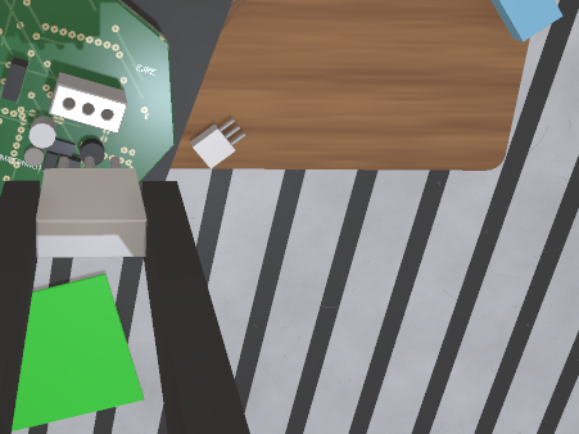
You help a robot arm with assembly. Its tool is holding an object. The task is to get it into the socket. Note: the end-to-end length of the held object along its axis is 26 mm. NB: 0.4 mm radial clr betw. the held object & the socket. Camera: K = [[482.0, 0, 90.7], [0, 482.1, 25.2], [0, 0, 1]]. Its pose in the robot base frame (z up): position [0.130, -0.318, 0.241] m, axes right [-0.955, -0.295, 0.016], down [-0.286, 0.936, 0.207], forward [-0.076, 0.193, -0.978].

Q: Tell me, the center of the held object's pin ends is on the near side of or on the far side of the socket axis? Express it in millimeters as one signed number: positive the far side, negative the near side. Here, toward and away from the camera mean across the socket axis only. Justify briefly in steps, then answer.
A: Leading end at (89, 160), socket at (88, 109)
Gap along the axis ≈ 27.2 mm
Pushed straight in, it lands at (88, 109)
Its miss has a component of 0.2 px to the far side
Scale that way ≈ 3.7 px/mm
Offset = 0.2 / 3.7 = 0.1 mm
Answer: 0.1
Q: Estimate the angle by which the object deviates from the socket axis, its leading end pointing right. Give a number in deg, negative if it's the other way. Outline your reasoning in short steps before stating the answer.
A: Leading end at (89, 160)
20 mm back along its center line: (90, 217)
If it were straight, that would be at (91, 221)
The difference has a component of 0.1 px left
At about 6.3 px/mm, that's 0.1 / 6.3 = 0.0 mm
Its tail end leans asin(0.0 / 20) = 0° that way
Answer: 0
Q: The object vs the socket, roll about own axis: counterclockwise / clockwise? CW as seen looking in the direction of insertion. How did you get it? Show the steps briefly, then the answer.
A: Across its leading end, its midline runs from (59, 160) to (119, 160)
Matched to the socket, that would run from (60, 152) to (118, 169)
So it's rolled about 17° counterclockwise
Answer: counterclockwise
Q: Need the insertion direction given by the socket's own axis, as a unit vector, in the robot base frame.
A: [0.00, 0.00, -1.00]
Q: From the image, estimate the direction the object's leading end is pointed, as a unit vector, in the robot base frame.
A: [-0.01, 0.03, -1.00]
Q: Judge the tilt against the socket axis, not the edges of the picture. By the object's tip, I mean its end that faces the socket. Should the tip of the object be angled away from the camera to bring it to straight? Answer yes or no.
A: no
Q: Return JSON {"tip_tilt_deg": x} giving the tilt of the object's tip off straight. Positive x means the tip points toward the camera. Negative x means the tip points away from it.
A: {"tip_tilt_deg": -2}
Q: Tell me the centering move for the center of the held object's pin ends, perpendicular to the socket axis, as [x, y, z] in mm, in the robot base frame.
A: [0.0, 0.0, 0.0]
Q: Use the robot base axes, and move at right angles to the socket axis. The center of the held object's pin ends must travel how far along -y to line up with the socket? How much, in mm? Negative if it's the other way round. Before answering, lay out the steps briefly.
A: Move right ≈ 0.0 mm, along [-0.95, -0.32, 0.00]
Move to the far side ≈ 0.0 mm, along [-0.32, 0.95, 0.00]
y: 0.0 × -0.32 + 0.0 × 0.95 = 0.0 mm
Answer: 0.0
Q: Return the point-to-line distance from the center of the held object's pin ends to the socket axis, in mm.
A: 0.0
